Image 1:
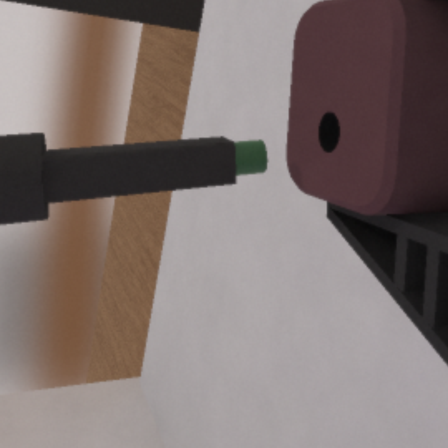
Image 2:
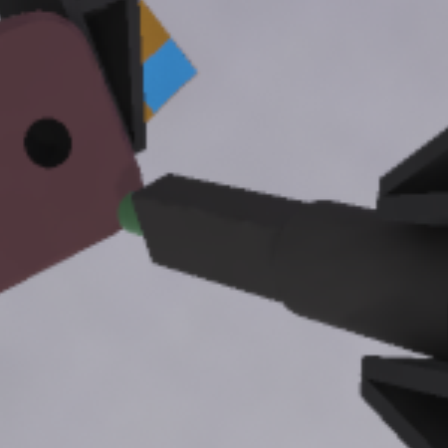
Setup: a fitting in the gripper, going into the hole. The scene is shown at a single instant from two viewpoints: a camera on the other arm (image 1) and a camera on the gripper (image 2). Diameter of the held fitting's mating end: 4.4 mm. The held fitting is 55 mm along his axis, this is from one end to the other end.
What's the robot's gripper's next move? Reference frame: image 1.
Tilt the fitting's rear end 6° toward the top of the picture and 10° toward the viewer, pivoting on its tip. Shift the fitting 3.3 mm toward the top of the picture and 9.7 mm toward the viewer. Then slide it straight in.
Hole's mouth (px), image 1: [328, 132]
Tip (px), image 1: [263, 156]
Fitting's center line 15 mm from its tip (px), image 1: [147, 166]
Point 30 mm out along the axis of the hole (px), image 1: [70, 122]
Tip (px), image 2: [134, 211]
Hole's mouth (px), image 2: [48, 143]
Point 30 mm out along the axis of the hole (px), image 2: [188, 143]
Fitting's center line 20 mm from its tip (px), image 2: [265, 245]
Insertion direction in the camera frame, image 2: [-0.56, -0.11, 0.82]
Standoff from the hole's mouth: 4.2 mm
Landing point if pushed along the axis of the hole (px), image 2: [117, 209]
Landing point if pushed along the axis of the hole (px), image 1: [290, 156]
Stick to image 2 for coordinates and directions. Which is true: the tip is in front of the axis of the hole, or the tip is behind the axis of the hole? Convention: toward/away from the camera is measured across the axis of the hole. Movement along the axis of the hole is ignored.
Behind
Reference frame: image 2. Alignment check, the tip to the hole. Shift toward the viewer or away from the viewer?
Toward
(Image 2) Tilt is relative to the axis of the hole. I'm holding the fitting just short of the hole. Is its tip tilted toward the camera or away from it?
Toward the camera.
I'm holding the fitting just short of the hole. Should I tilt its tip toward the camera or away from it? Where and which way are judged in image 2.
Away from the camera.
